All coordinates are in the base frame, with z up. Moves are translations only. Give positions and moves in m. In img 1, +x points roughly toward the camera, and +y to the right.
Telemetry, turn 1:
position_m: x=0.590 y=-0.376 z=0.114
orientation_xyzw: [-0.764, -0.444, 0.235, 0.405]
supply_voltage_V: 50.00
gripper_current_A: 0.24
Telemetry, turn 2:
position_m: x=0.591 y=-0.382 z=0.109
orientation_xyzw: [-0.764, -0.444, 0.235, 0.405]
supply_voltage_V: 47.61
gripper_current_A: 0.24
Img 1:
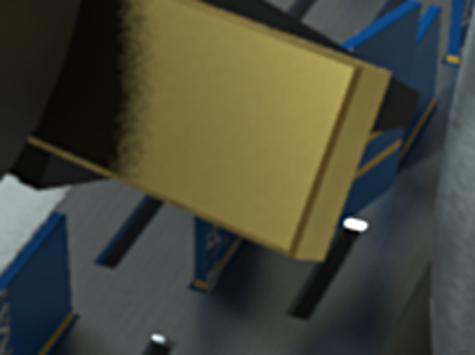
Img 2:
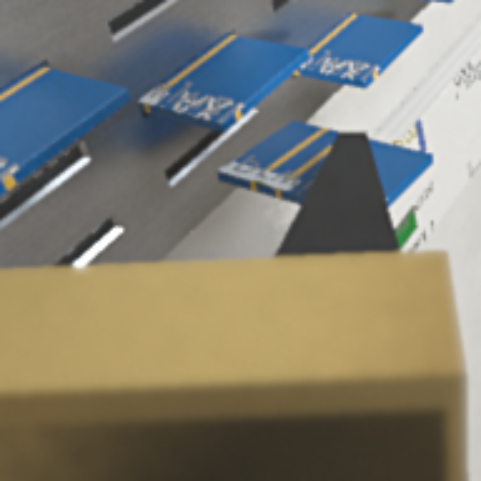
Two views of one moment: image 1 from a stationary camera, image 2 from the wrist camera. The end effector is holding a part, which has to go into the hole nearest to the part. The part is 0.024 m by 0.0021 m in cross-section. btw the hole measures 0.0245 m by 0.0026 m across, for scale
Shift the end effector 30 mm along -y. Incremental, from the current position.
x=0.000 y=-0.030 z=0.000
